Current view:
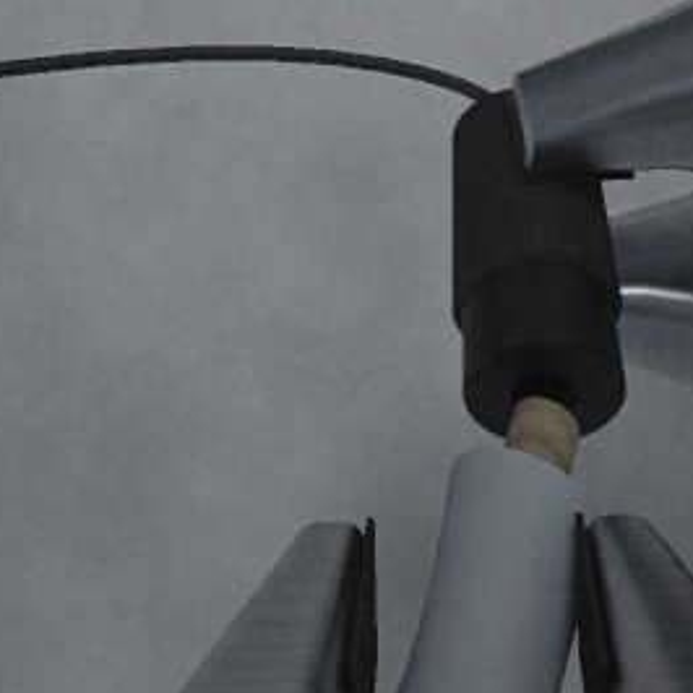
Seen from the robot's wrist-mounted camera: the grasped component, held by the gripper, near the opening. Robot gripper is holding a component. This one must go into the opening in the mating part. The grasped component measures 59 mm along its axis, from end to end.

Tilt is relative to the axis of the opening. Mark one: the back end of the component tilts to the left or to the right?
left

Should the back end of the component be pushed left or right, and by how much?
Right, 19.4°

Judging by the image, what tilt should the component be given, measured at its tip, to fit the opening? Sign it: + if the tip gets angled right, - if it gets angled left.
-19.4°

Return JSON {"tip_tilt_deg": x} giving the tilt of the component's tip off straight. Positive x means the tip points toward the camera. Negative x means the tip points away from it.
{"tip_tilt_deg": -4.0}

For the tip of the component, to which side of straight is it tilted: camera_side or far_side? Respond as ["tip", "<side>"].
["tip", "far_side"]
